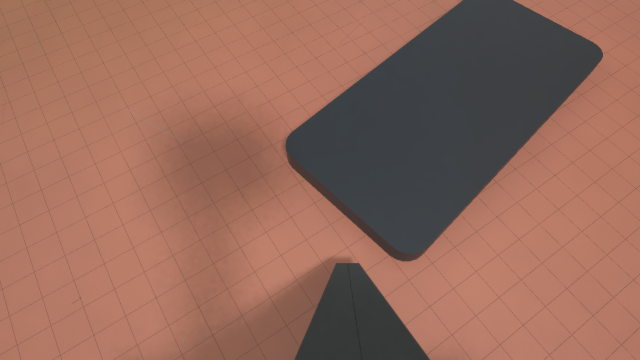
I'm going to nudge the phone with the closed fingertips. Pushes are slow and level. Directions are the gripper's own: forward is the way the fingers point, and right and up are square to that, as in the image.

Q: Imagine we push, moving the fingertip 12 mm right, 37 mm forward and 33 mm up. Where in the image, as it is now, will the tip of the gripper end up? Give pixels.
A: (368, 162)

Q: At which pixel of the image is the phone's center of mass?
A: (452, 100)

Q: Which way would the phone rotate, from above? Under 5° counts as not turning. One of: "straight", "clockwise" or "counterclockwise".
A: clockwise
